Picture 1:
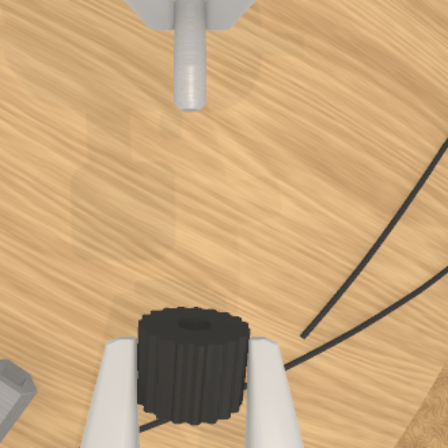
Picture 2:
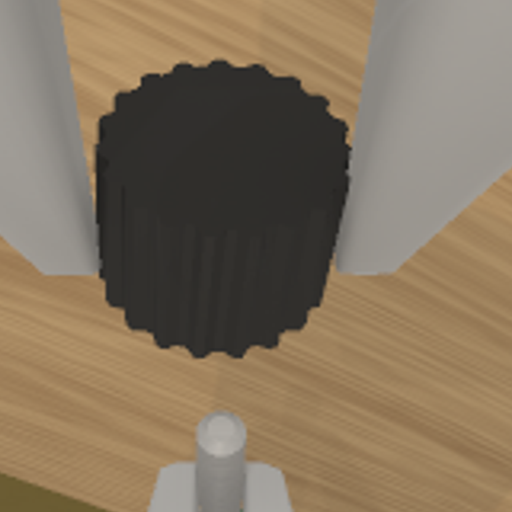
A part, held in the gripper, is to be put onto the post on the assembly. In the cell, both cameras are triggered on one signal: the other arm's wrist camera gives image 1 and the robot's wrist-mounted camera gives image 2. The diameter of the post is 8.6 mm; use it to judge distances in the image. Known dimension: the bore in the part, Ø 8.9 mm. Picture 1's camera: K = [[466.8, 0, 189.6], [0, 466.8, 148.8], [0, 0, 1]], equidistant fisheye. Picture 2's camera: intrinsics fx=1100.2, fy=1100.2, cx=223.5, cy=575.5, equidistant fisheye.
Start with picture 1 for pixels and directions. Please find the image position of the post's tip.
(190, 110)
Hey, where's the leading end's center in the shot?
(194, 324)
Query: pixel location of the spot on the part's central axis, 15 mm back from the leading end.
(190, 376)
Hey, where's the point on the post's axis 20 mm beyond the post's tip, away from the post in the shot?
(190, 187)
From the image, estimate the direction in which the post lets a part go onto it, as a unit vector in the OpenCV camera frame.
[0.00, -0.99, 0.12]
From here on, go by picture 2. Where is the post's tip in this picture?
(221, 428)
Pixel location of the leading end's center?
(212, 266)
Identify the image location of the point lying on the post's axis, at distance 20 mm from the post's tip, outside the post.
(221, 373)
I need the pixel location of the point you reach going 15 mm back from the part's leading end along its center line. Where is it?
(221, 183)
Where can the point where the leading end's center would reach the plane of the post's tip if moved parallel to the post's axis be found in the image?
(214, 447)
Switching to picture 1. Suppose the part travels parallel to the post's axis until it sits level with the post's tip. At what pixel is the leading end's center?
(194, 107)
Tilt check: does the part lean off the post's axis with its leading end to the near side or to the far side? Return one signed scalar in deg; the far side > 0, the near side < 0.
-5.7
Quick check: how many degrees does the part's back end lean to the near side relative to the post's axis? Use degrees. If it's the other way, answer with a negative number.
-5.7
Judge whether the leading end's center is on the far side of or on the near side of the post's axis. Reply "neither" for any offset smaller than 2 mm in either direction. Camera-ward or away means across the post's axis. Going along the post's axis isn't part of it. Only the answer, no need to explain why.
near side
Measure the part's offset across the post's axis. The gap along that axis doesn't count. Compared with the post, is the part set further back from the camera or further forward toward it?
Further forward
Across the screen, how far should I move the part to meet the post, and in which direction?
1 mm to the left
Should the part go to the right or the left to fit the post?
It should go to the left.
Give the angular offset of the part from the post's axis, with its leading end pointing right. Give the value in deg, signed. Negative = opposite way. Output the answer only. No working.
3.7
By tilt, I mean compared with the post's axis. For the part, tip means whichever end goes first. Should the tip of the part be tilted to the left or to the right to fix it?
The tip should be tilted to the left.
